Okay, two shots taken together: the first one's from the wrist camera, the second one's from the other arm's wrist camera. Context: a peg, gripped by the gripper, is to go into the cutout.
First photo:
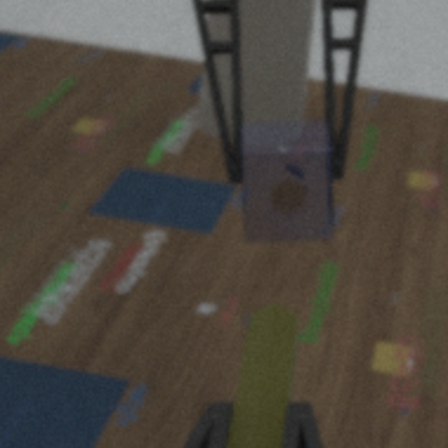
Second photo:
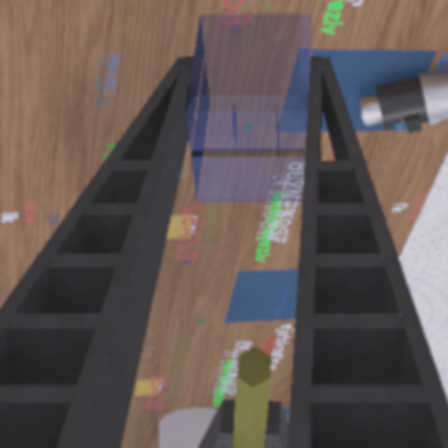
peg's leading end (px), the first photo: (274, 326)
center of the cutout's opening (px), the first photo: (288, 196)
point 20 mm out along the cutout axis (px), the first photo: (290, 231)
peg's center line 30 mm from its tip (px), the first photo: (258, 442)
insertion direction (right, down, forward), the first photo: [-0.06, -0.18, 0.98]
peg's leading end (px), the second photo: (254, 366)
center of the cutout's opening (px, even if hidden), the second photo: (258, 150)
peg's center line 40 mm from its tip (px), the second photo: (248, 445)
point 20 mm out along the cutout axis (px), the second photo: (263, 221)
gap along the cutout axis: 66.5 mm
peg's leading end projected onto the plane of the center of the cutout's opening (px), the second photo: (235, 162)
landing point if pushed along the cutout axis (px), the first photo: (269, 186)
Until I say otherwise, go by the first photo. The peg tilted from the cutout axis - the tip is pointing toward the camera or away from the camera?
toward
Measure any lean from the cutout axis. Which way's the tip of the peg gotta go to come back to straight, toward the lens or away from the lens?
Away
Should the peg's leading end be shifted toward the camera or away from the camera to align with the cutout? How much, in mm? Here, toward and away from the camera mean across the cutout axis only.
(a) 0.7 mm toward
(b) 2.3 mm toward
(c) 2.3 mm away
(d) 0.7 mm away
c
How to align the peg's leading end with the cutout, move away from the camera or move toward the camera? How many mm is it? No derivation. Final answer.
away, 2.3 mm
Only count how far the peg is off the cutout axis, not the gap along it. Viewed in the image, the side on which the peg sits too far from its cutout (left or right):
Left
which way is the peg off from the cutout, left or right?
left
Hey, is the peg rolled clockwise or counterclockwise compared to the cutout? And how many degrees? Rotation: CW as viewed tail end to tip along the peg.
0°
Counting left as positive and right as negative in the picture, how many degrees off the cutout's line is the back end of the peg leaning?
5°
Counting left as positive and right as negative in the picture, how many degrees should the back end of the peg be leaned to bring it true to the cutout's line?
-5°
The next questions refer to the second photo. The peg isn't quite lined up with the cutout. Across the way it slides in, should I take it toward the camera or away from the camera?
away
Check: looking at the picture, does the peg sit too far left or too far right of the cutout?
Too far left
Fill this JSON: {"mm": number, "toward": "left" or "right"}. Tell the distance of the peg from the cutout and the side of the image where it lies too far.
{"mm": 3.9, "toward": "left"}
